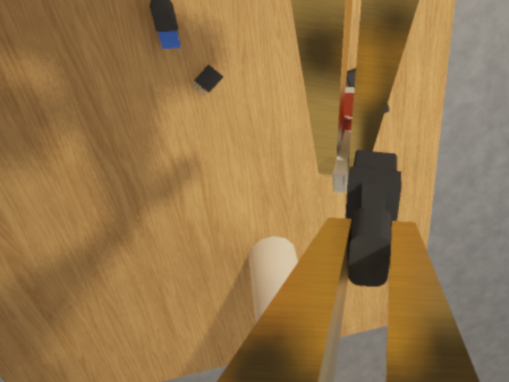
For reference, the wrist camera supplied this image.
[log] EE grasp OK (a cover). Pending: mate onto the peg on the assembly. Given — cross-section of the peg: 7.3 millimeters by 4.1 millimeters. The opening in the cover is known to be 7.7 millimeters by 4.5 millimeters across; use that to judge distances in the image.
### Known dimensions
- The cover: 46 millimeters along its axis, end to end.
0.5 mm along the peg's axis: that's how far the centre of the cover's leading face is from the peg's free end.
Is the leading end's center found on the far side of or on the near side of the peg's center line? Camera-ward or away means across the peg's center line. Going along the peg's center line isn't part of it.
near side

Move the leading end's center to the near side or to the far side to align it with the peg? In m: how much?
0.0066 m to the far side

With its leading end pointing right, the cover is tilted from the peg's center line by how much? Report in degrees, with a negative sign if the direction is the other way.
-1

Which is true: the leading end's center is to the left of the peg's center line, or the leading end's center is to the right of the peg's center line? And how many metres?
0.0109 m right

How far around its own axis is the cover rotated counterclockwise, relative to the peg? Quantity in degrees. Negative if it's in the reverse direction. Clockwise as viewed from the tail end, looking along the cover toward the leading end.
-3

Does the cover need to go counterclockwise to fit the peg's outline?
Yes
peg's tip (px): (338, 184)
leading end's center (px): (374, 174)
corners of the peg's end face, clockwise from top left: (334, 175), (343, 176), (343, 192), (334, 191)
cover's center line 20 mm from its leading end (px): (372, 205)
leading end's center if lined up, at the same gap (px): (338, 184)
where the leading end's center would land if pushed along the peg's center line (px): (374, 173)
